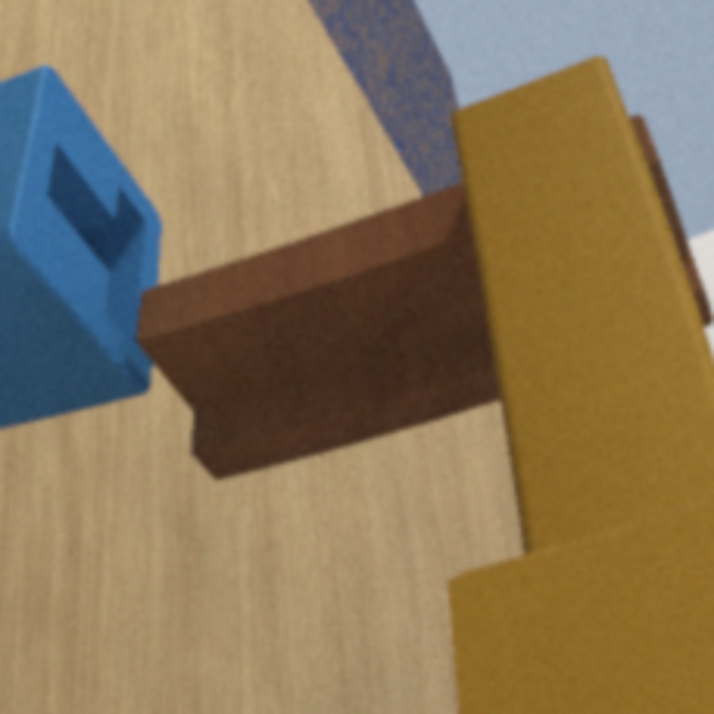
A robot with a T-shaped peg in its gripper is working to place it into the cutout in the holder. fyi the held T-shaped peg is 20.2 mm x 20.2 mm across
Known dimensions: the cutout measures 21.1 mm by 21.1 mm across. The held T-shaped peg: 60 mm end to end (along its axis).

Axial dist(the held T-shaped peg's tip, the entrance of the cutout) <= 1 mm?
No
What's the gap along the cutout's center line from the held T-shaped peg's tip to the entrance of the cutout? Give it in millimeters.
3.2 mm
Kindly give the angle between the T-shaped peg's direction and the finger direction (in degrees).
90
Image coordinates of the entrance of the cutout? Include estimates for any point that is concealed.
(97, 227)
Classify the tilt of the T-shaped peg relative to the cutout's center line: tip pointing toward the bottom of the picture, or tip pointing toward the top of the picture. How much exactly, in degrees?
0 degrees
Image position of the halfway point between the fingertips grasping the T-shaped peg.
(576, 204)
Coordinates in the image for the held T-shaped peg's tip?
(178, 368)
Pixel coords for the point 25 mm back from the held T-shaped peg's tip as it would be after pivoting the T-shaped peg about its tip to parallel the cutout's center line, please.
(378, 309)
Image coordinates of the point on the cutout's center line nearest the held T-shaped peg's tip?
(121, 219)
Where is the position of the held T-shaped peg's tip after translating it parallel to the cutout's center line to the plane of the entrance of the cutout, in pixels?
(154, 374)
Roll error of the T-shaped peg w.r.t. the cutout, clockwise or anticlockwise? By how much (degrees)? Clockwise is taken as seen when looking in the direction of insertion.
3 degrees clockwise
